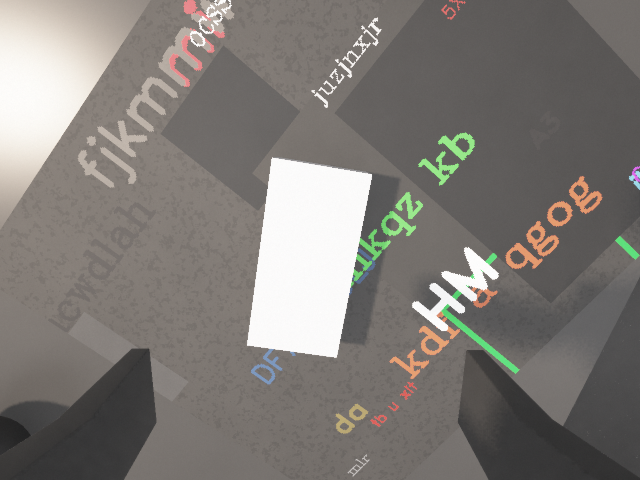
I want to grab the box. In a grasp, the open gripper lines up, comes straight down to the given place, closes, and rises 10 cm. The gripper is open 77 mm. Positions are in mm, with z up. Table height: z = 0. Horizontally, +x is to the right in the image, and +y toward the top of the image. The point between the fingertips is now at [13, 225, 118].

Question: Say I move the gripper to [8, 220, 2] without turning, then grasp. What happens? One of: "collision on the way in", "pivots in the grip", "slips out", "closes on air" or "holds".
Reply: holds

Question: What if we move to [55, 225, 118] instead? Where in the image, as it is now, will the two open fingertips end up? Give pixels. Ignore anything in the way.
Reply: [322, 384] and [625, 385]

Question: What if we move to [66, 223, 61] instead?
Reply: [346, 301] and [537, 303]

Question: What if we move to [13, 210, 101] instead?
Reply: [181, 395] and [435, 395]

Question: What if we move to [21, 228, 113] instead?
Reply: [188, 365] and [483, 366]

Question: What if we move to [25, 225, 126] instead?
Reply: [191, 406] and [523, 406]

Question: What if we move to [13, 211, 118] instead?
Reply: [158, 435] and [457, 434]
